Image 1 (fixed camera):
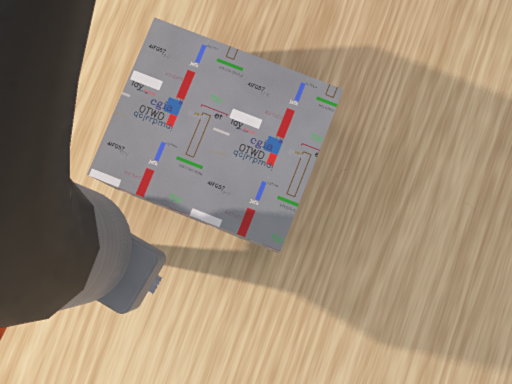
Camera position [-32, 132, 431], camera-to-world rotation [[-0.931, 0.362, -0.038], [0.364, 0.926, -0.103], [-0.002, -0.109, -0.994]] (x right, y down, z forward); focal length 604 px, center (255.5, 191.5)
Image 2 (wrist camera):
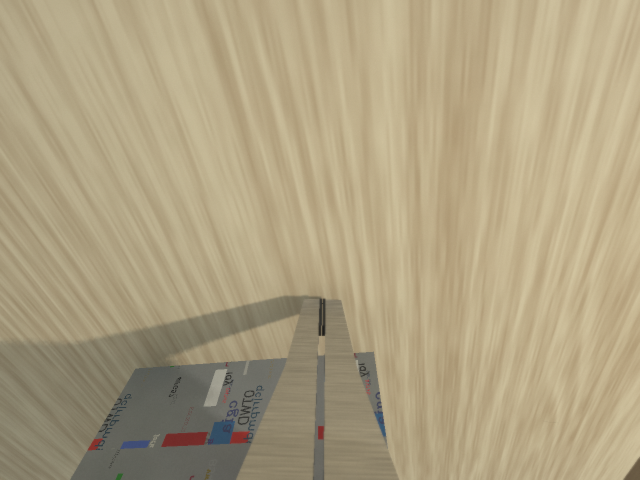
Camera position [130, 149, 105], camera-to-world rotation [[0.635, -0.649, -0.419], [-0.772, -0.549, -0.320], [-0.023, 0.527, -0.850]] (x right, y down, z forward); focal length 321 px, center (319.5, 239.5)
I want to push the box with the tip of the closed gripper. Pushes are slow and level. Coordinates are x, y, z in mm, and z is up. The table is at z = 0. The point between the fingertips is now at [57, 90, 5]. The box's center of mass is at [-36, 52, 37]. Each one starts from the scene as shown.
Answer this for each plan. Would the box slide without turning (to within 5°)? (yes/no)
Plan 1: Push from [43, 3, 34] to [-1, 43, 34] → no
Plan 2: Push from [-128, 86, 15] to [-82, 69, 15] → yes
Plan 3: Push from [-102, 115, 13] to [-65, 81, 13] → yes
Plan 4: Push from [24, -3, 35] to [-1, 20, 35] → yes
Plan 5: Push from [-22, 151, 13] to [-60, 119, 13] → no
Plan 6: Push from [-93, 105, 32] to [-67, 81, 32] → yes
